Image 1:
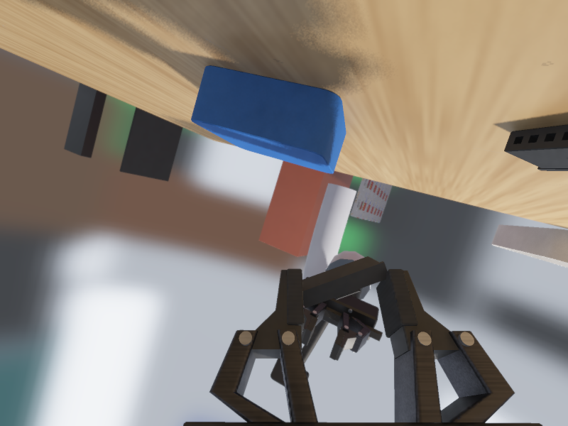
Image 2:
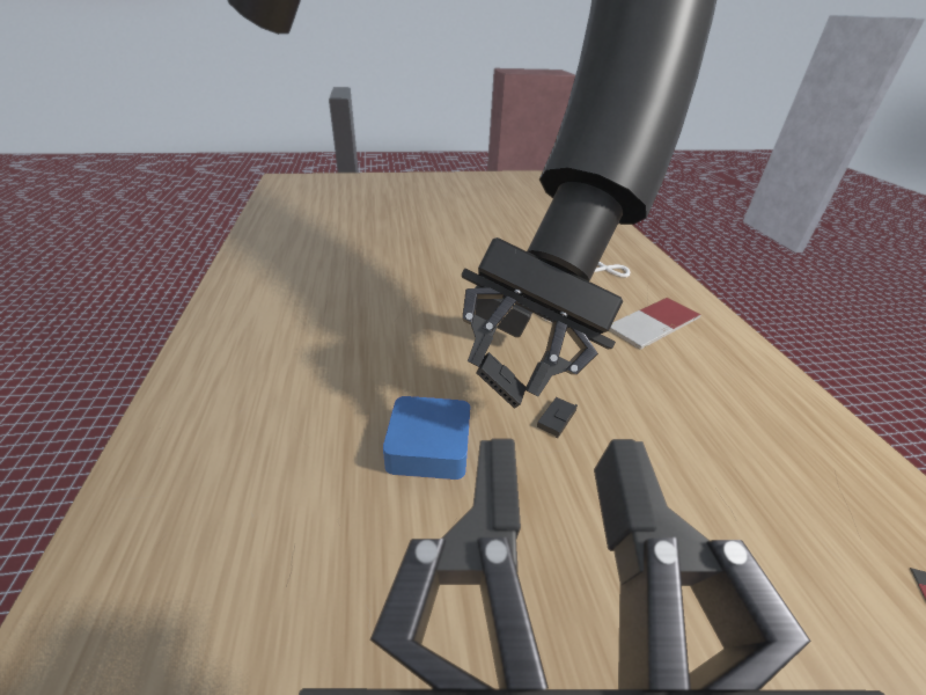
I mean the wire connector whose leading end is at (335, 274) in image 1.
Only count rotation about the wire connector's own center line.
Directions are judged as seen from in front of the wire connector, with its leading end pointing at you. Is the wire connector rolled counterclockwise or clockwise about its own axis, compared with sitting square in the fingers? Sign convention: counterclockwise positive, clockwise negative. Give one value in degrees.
-19.9
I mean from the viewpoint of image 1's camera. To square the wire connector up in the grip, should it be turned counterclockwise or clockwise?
Clockwise
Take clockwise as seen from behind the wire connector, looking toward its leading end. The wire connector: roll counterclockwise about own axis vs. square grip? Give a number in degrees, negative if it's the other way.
19.9
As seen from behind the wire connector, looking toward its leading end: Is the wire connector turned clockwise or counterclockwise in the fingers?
Counterclockwise
